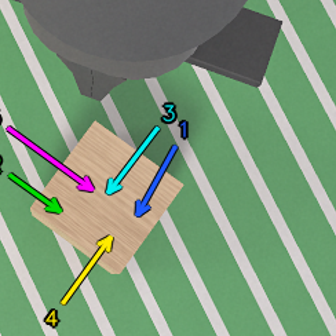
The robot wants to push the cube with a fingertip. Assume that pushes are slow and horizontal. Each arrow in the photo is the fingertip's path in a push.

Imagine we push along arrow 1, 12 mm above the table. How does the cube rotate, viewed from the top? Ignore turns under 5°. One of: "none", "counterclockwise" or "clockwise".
clockwise
